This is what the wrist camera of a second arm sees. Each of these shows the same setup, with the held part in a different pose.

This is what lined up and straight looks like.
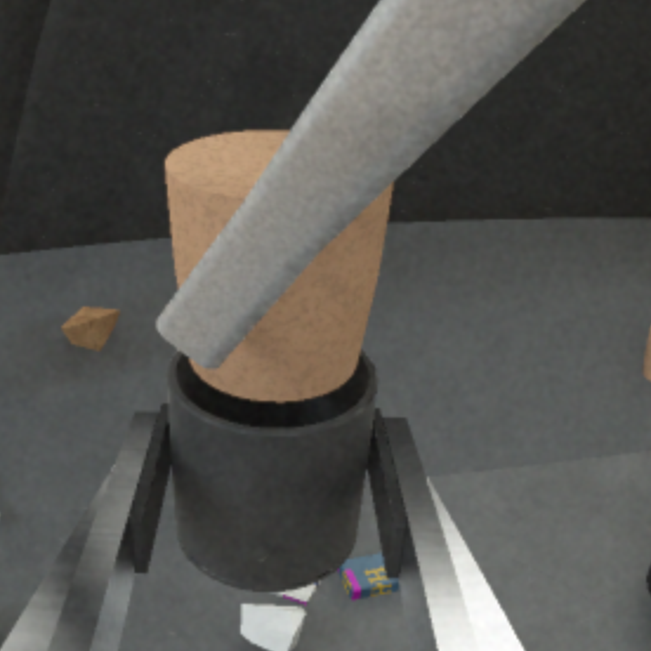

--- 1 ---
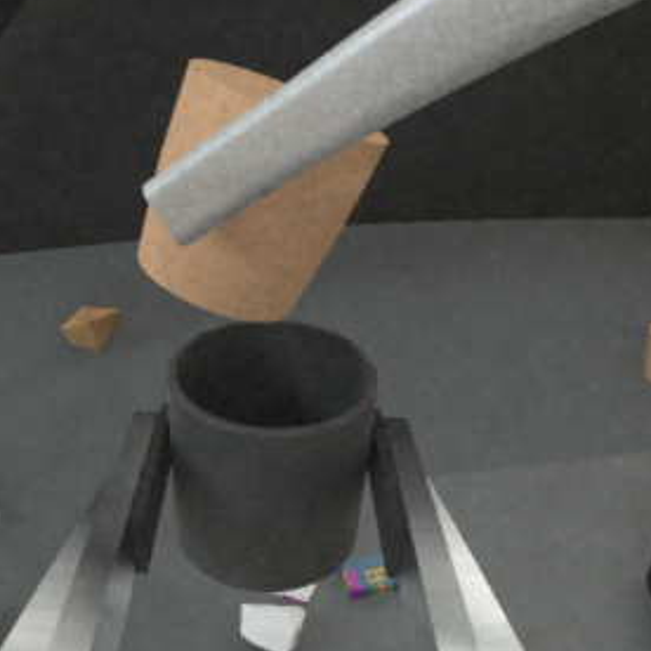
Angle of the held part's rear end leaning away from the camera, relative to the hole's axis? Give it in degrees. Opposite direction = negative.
4.3

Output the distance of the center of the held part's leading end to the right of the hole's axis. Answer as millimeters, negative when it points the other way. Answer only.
-9

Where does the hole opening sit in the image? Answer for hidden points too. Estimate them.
(272, 369)

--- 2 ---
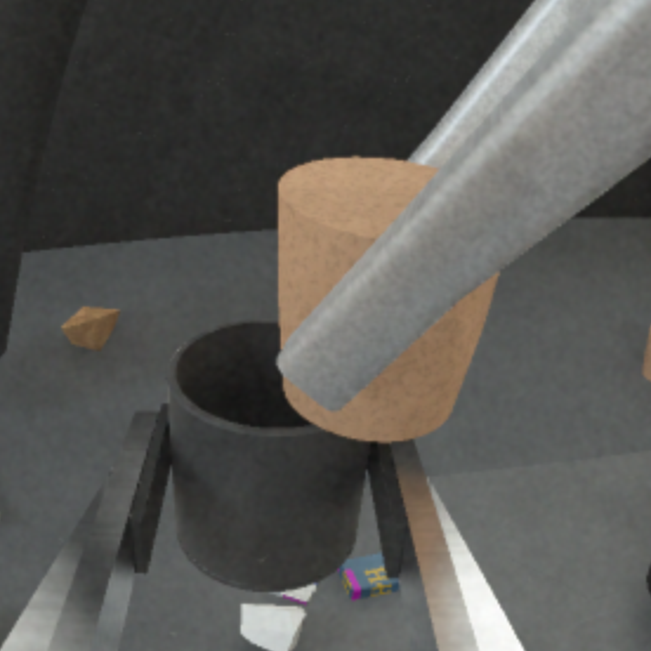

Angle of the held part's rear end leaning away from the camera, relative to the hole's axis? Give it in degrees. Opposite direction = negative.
-0.5

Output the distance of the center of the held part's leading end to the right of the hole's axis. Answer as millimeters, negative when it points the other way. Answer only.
14

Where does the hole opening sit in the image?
(272, 369)

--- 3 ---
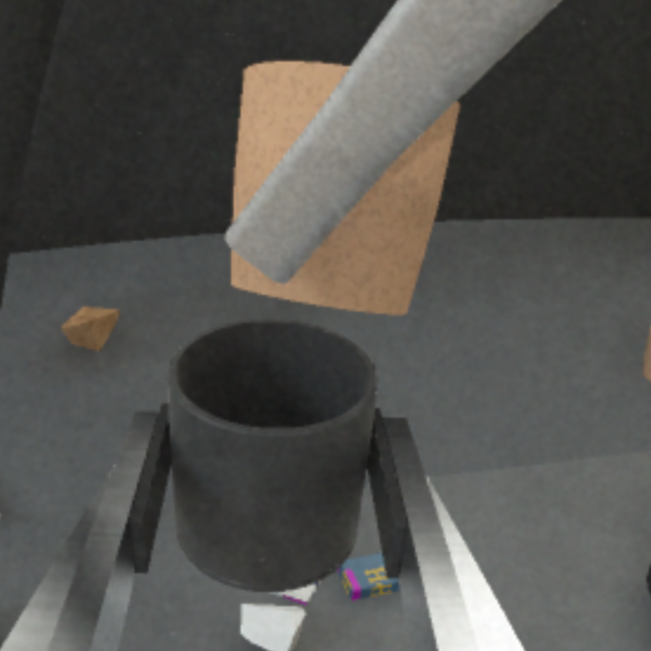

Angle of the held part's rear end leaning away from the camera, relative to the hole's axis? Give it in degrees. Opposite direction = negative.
22.7

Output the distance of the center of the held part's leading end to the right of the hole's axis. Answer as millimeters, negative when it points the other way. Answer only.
6

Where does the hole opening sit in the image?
(272, 369)

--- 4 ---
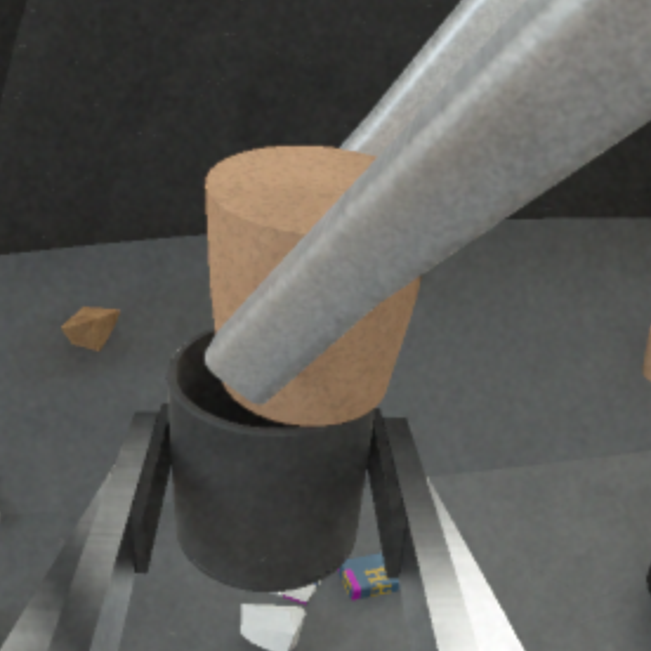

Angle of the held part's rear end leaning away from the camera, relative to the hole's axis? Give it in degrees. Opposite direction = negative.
-3.0

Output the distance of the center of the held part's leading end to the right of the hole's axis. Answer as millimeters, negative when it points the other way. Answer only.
5

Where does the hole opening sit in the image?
(272, 369)

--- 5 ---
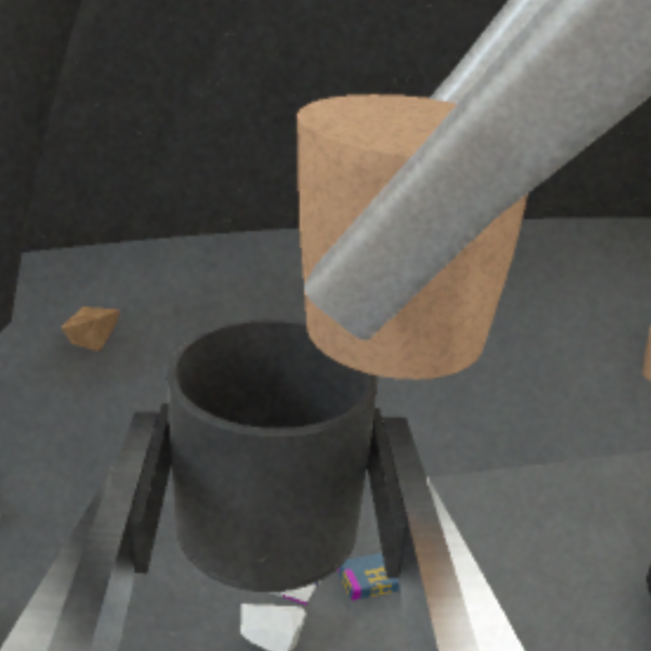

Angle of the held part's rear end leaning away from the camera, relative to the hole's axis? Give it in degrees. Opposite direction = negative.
0.0

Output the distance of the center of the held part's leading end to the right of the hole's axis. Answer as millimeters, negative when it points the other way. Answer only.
17

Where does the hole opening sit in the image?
(272, 369)

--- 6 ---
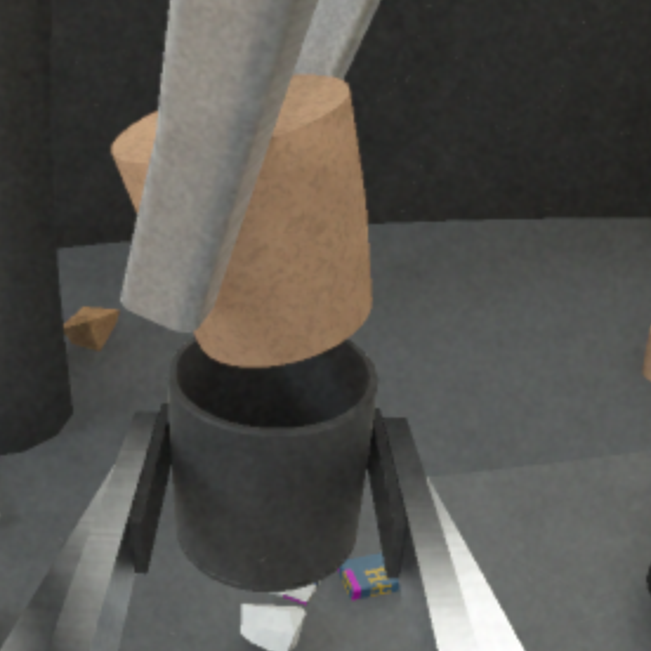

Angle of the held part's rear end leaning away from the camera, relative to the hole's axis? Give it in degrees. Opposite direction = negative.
-2.3

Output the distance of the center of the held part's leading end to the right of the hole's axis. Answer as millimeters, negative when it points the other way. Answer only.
1

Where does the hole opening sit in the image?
(272, 369)

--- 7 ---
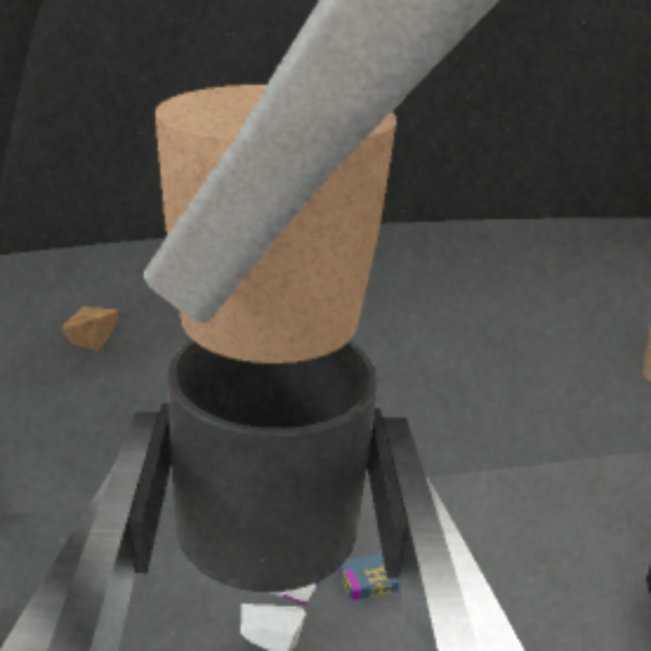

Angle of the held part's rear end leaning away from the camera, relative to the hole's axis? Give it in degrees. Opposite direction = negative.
0.0

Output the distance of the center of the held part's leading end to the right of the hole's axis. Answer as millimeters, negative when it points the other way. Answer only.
-1

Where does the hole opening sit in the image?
(272, 369)
